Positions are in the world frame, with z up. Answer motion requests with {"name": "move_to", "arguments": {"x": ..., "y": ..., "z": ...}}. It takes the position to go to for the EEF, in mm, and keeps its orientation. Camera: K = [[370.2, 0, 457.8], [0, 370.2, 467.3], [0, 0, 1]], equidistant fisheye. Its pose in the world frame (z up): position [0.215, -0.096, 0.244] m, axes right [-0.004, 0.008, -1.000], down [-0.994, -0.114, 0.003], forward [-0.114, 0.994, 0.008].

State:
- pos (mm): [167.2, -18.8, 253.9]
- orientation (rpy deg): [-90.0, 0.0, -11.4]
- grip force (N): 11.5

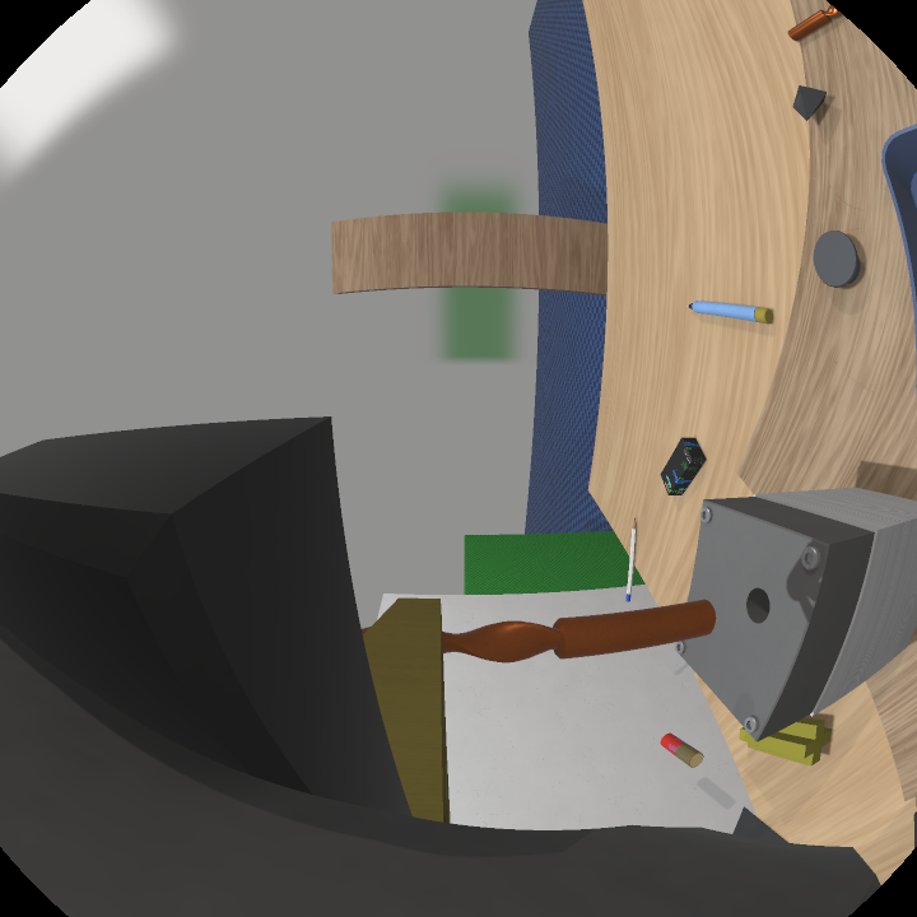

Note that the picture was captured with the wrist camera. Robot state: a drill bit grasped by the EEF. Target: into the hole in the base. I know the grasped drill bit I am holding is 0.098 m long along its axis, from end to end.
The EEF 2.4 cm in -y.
{"name": "move_to", "arguments": {"x": 167.2, "y": -42.8, "z": 253.9}}
